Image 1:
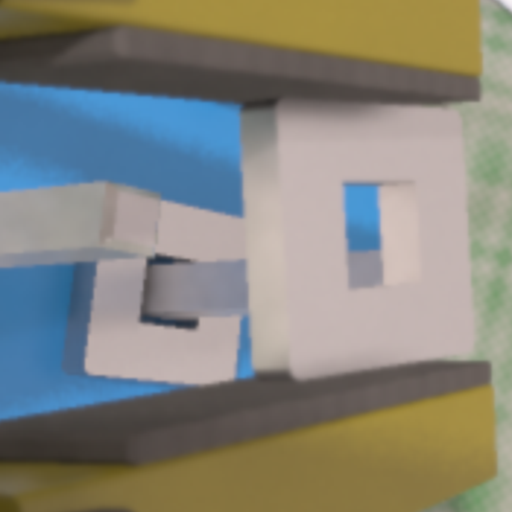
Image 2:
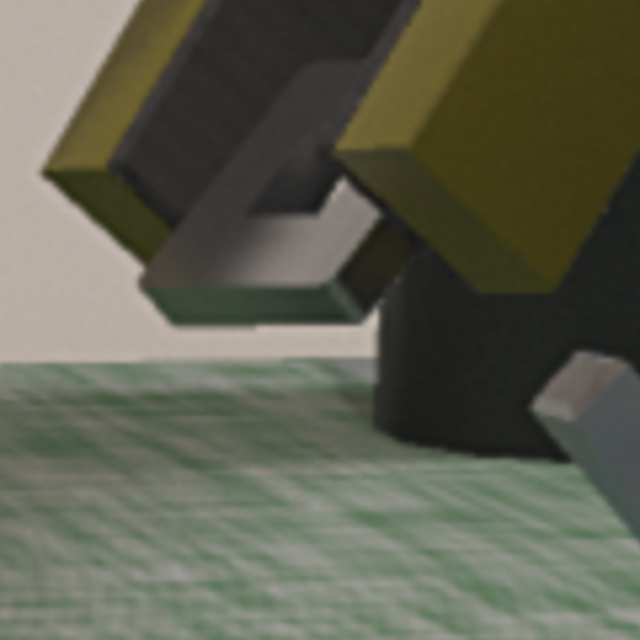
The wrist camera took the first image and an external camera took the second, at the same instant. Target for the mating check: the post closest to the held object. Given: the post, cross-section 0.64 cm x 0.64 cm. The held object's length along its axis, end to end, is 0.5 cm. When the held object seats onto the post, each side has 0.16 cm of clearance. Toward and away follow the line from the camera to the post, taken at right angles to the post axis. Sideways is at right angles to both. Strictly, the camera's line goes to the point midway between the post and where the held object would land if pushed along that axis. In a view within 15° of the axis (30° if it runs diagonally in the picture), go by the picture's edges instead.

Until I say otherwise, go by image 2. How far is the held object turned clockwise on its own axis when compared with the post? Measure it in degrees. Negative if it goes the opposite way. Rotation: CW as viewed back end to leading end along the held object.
-11.3
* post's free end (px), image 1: (136, 219)
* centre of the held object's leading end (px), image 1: (345, 236)
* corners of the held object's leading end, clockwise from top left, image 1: (235, 101), (424, 114), (438, 352), (250, 382)
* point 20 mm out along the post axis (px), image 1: (290, 205)
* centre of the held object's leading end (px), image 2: (351, 213)
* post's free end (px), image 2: (573, 379)
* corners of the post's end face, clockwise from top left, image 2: (577, 353), (609, 361), (569, 405), (537, 396)
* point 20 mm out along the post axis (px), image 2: (425, 195)
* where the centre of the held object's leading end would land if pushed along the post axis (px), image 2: (518, 418)
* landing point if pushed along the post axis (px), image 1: (174, 249)
